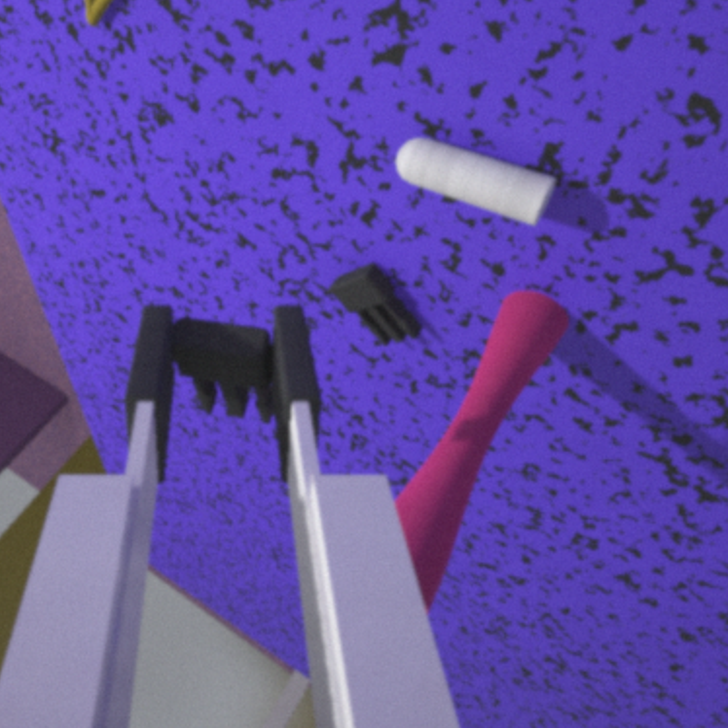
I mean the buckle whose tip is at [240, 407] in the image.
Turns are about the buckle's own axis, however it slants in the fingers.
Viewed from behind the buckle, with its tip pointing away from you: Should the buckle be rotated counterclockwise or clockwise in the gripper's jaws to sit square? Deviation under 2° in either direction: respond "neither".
Counterclockwise
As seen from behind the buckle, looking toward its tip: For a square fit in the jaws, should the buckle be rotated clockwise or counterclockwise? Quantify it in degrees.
16° counterclockwise
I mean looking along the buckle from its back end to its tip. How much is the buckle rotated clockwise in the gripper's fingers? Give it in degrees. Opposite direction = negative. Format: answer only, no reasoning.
16
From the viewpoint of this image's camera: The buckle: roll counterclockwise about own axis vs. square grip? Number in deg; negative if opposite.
-16
